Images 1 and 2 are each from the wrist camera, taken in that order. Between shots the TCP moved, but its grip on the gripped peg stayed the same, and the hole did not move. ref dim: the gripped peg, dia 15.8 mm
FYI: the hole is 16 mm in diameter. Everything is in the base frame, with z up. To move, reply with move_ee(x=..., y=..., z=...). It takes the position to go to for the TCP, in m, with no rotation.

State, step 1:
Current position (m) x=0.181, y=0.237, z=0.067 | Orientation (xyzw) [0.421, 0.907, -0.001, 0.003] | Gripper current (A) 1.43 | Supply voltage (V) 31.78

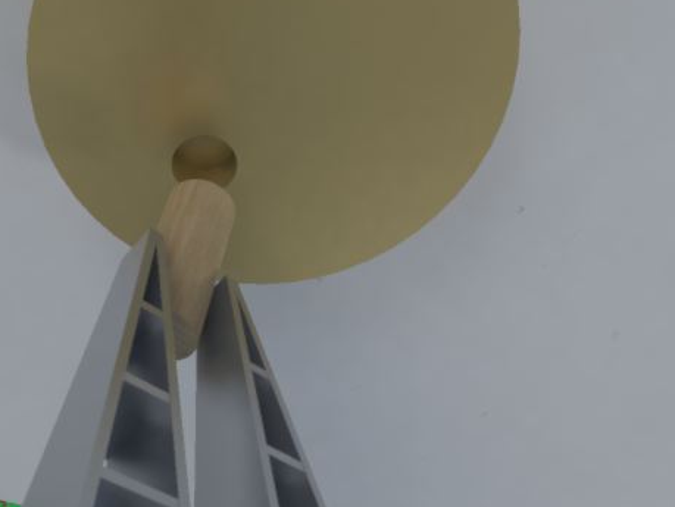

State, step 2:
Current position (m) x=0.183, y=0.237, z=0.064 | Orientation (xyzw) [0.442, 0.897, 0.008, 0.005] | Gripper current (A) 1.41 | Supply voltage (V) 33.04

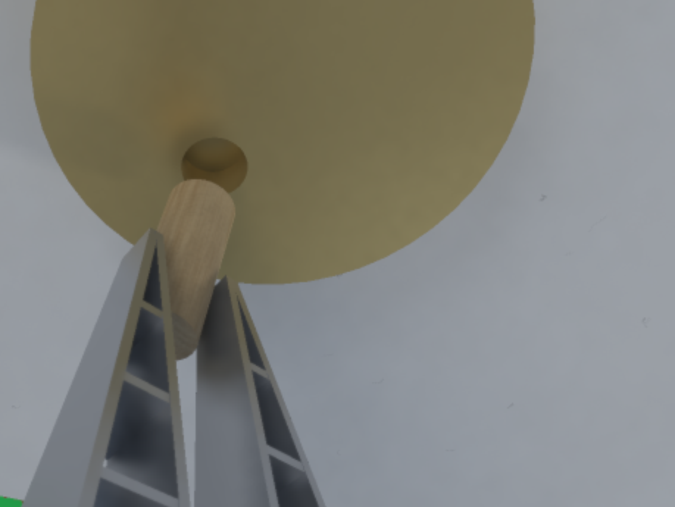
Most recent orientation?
[0.442, 0.897, 0.008, 0.005]
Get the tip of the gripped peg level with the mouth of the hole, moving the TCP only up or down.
move_ee(x=0.183, y=0.237, z=0.052)
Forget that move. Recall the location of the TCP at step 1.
x=0.181, y=0.237, z=0.067
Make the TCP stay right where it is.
move_ee(x=0.183, y=0.237, z=0.064)
